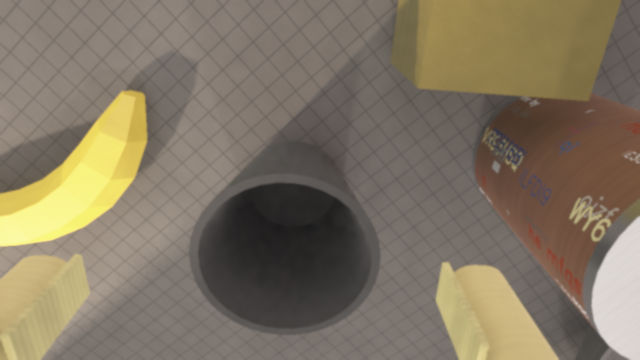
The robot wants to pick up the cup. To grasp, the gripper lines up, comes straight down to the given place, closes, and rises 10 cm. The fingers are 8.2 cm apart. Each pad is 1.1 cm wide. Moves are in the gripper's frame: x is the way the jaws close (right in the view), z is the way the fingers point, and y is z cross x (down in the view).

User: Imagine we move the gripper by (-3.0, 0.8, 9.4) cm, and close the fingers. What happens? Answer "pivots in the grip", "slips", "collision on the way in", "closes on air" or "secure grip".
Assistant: collision on the way in
